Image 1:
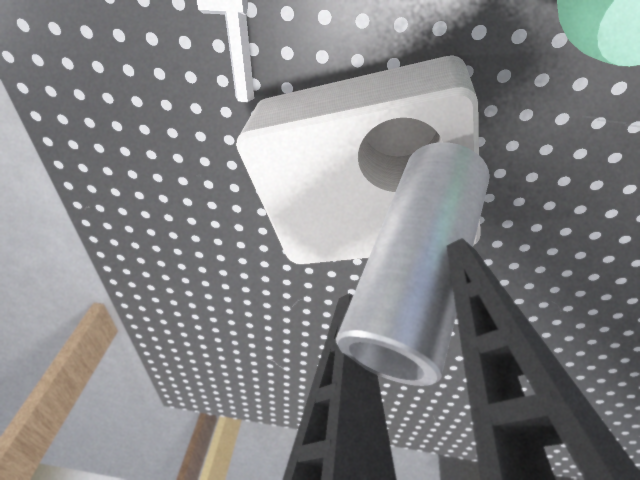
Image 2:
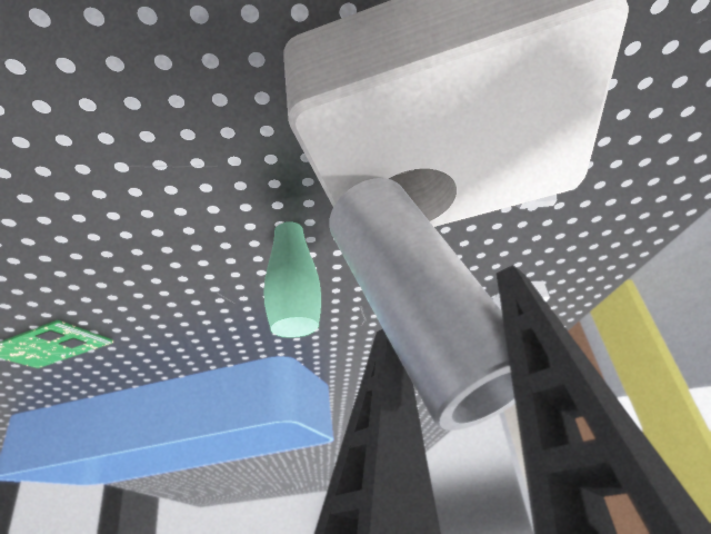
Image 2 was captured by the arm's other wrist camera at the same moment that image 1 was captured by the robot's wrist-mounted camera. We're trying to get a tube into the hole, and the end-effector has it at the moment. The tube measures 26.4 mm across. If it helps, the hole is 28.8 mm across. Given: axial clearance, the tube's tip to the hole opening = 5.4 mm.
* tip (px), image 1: (446, 174)
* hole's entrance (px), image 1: (400, 157)
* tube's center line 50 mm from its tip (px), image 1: (404, 303)
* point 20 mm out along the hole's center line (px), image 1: (400, 192)
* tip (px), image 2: (368, 214)
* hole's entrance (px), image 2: (412, 200)
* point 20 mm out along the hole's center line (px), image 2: (425, 251)
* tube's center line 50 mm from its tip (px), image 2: (451, 338)
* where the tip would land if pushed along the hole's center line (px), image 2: (366, 201)
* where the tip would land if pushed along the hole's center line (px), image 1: (444, 165)

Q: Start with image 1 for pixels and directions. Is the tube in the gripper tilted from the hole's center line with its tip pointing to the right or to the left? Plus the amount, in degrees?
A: right, 17°

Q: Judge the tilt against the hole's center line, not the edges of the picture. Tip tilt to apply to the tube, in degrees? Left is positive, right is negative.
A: +17°

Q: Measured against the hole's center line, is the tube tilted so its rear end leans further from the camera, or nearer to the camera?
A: further

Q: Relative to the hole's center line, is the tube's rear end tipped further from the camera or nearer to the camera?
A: further

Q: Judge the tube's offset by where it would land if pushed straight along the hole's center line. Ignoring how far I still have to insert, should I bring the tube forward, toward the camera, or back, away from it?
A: I should bring it forward.

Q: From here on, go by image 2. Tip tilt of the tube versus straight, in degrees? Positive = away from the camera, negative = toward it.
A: +9°

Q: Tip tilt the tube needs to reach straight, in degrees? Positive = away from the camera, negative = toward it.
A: -9°

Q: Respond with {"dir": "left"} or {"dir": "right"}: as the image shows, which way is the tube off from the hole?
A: {"dir": "left"}

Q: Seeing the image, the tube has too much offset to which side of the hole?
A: The left
